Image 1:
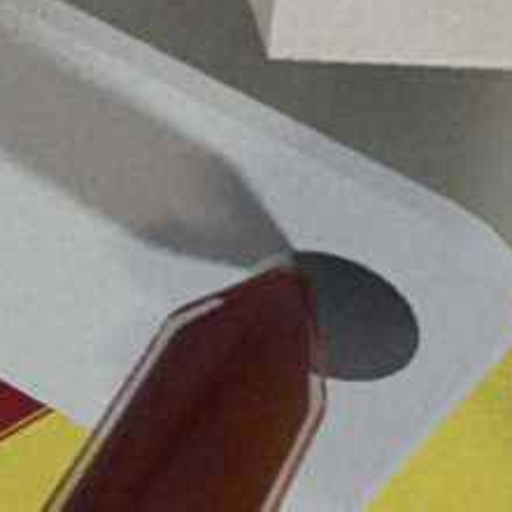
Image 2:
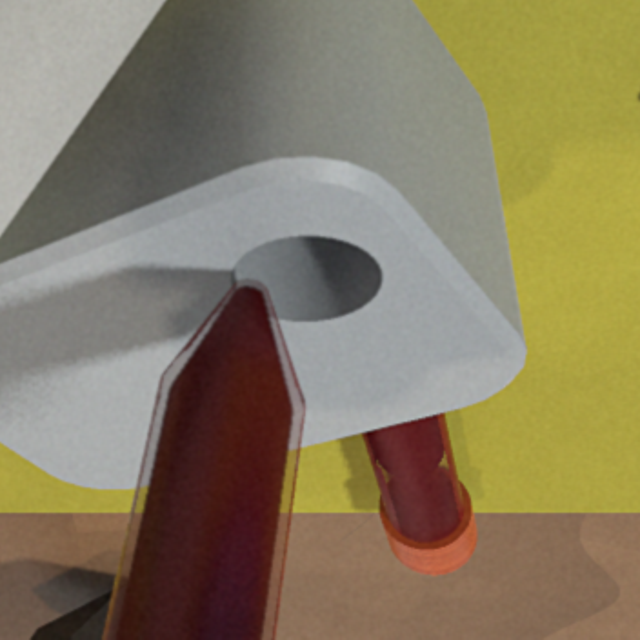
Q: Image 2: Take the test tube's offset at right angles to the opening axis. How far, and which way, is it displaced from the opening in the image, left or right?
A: 6 mm left
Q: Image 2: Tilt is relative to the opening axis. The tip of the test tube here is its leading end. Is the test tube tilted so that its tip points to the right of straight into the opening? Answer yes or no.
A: yes
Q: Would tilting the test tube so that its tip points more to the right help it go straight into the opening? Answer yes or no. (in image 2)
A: no
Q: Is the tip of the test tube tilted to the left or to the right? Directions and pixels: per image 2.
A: The tip is tilted to the right.
